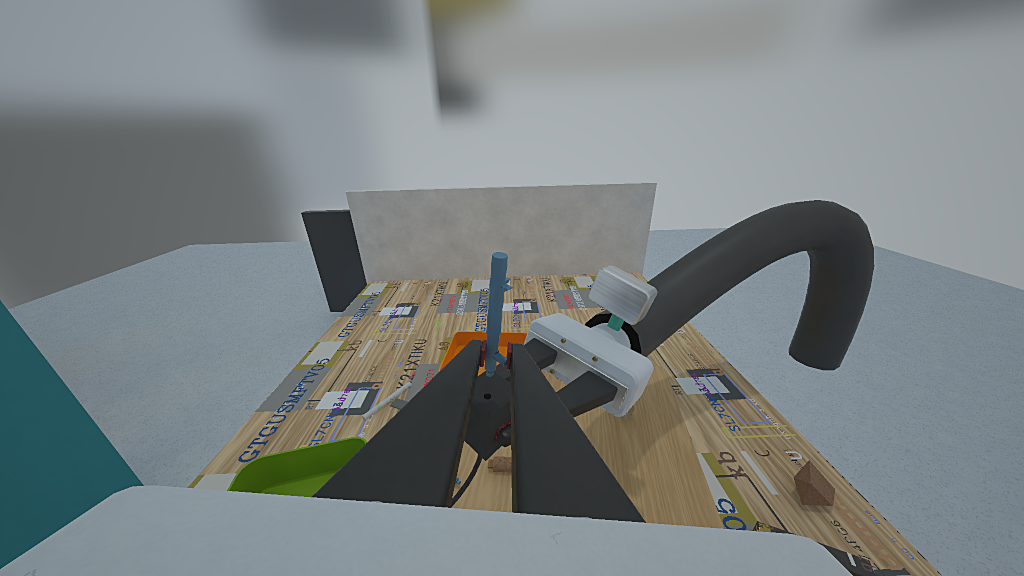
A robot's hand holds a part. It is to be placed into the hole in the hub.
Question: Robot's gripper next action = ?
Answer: It's lined up and straight, so push it straight in.

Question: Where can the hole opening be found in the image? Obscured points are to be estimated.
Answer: x=487, y=396

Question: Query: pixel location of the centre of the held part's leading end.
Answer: x=489, y=374

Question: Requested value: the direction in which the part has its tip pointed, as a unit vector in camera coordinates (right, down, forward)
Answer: [-0.10, 0.86, 0.49]

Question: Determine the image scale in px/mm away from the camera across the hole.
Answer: 1.3

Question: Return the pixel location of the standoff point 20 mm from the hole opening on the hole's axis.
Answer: x=489, y=371

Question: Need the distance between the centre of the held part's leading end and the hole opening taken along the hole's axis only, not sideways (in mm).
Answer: 17.8 mm

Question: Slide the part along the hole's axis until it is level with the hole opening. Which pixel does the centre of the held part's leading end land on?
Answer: x=487, y=396

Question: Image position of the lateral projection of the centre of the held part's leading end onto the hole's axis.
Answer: x=489, y=374
